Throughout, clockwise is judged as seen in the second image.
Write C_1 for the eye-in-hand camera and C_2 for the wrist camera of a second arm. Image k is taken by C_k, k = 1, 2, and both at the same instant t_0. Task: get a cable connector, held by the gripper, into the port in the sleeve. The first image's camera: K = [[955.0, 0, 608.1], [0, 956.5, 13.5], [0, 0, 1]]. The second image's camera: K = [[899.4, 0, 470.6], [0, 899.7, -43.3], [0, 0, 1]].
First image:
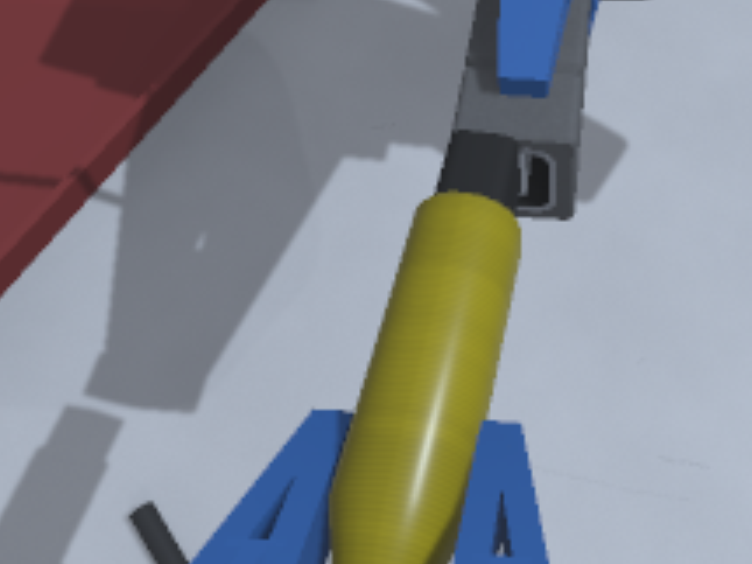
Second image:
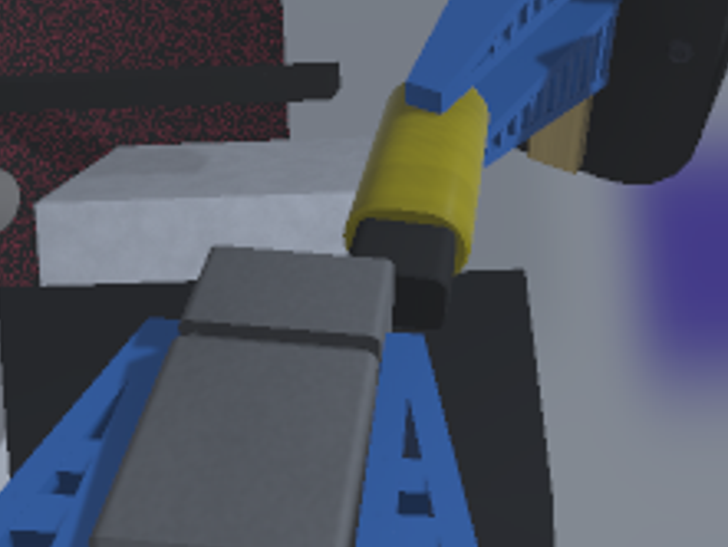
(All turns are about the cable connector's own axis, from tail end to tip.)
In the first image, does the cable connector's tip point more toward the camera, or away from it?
away

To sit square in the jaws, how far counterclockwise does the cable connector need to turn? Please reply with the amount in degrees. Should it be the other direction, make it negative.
0
